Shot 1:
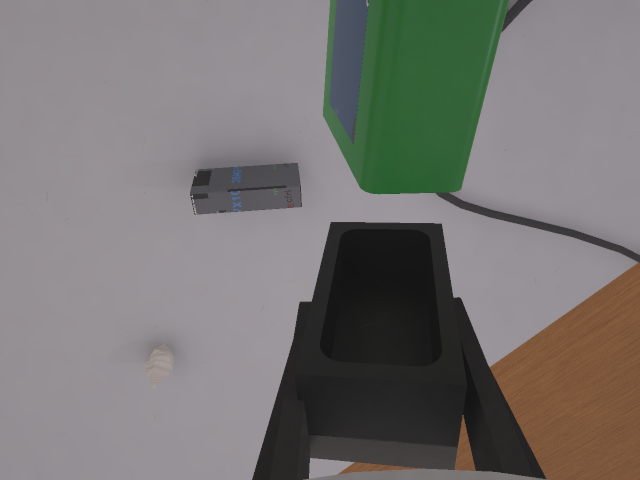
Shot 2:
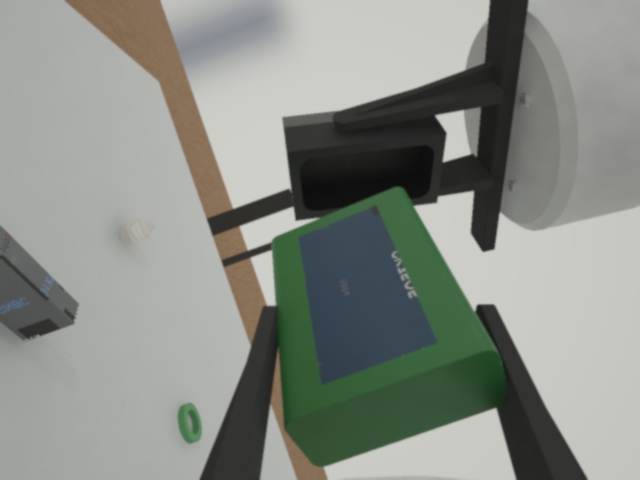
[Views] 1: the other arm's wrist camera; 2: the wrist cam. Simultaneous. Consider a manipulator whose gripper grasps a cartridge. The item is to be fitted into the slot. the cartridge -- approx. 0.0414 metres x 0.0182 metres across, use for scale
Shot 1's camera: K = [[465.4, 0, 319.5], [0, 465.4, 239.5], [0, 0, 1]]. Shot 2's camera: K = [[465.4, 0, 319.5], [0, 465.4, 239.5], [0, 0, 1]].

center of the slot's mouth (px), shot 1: (382, 283)
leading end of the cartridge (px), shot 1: (381, 145)
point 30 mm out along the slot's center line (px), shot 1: (383, 148)
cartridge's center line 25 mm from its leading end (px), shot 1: (401, 9)
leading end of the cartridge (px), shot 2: (345, 235)
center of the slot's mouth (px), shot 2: (367, 179)
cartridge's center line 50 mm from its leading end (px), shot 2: (385, 369)
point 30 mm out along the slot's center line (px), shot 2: (388, 237)
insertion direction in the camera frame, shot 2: [-0.13, -0.66, 0.74]
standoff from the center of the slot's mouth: 0.0260 m
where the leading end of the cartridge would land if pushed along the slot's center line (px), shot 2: (332, 185)
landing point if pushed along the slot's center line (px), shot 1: (381, 252)
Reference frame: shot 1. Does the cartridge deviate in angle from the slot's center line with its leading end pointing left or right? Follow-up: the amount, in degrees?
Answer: left, 7.3 deg
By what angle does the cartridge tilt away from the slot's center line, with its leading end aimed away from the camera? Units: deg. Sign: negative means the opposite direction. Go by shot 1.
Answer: +0.6
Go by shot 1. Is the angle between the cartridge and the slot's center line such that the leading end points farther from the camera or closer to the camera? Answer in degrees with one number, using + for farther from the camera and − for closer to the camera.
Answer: +0.6
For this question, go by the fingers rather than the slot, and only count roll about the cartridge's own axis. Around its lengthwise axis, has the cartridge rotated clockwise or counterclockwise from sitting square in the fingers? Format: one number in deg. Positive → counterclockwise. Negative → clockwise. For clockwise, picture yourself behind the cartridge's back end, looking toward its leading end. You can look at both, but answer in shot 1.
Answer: +18.8
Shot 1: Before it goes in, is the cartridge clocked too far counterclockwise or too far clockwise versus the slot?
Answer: counterclockwise
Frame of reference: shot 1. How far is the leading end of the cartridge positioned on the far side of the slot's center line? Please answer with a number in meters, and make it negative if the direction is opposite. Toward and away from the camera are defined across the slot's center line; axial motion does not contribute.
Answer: +0.0120
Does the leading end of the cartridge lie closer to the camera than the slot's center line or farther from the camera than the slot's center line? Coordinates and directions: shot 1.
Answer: farther
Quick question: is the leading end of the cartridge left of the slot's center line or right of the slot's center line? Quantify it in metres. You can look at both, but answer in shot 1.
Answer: left, 0.0004 m
